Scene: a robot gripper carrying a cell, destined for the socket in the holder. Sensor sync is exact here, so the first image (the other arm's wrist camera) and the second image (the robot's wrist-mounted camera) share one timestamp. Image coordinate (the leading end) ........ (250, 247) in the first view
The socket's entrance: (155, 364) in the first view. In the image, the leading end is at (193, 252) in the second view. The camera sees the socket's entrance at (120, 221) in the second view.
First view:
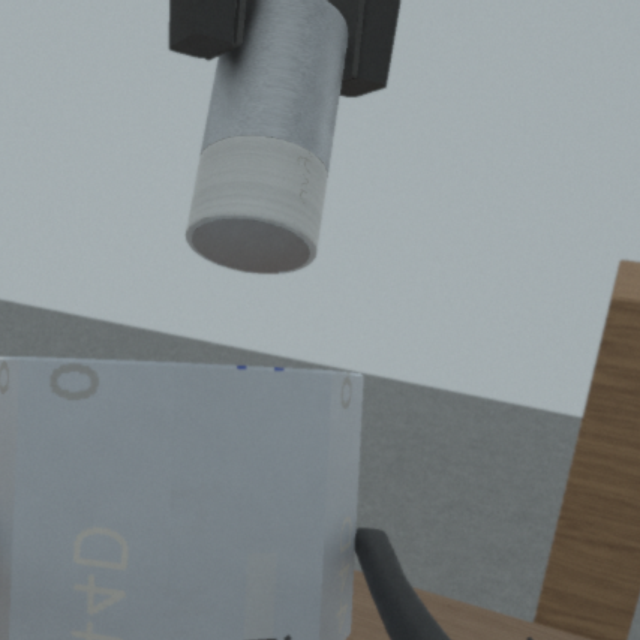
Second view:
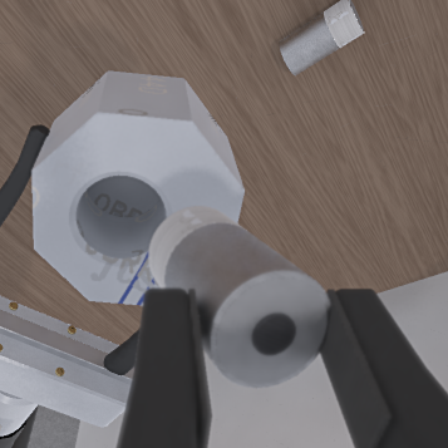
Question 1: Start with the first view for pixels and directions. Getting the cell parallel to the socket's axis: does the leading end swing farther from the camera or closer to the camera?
Farther
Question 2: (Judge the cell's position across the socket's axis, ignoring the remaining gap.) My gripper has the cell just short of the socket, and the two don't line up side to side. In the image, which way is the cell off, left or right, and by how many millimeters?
Right, 17.0 mm
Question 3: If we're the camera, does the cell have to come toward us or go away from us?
toward us
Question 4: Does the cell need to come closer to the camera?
Yes.
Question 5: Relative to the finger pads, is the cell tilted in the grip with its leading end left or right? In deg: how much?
Left, 13°
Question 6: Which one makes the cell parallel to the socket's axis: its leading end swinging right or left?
Right
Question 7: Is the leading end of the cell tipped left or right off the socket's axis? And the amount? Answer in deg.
Left, 7°
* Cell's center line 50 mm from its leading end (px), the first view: (286, 30)
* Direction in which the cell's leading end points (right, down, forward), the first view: [-0.17, 0.95, -0.25]
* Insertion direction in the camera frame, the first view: [-0.04, 1.00, 0.03]
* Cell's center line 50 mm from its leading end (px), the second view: (272, 333)
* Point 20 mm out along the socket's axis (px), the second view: (117, 253)
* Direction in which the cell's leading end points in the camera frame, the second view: [-0.22, -0.44, 0.87]
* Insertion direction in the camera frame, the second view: [0.02, -0.61, 0.79]
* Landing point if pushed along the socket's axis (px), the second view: (188, 213)
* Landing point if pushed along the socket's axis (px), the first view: (244, 369)
